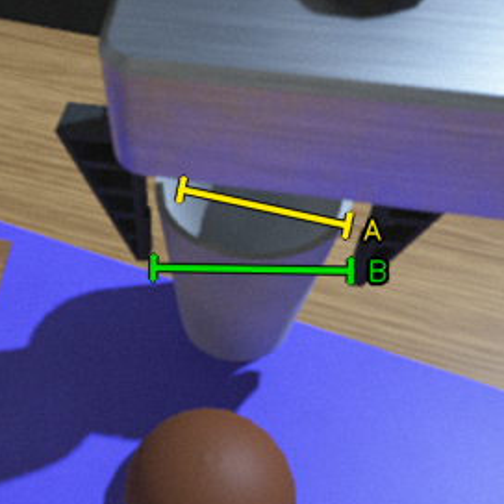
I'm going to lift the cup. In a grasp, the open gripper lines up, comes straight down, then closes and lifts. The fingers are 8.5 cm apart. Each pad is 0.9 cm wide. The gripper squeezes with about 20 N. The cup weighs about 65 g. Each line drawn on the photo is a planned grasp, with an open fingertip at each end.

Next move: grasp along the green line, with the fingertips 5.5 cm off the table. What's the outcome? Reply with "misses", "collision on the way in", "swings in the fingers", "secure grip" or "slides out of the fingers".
secure grip
